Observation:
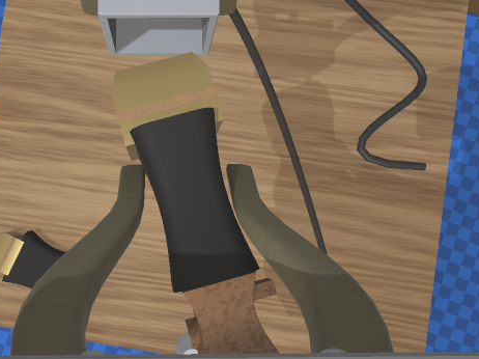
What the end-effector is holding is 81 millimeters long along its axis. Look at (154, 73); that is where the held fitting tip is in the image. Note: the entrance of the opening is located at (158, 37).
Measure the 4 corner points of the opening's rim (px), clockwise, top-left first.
(107, 17), (210, 17), (202, 53), (116, 53)

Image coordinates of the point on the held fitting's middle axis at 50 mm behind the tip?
(200, 238)

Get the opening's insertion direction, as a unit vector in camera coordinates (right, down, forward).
[-0.01, -0.99, 0.10]

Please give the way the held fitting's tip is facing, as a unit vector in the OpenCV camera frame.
[-0.27, -0.96, 0.10]

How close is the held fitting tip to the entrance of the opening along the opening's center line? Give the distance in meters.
0.0102 m

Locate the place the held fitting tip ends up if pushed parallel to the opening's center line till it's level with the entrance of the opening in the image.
(154, 40)

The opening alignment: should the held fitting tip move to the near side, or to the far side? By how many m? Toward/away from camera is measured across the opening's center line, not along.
near side, 0.0023 m

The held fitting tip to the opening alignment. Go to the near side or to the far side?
near side

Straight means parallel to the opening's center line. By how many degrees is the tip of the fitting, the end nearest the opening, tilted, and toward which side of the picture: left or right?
15° to the left

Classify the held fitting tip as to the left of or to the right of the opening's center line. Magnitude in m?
left, 0.0013 m

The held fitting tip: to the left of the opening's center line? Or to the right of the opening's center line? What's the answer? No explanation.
left
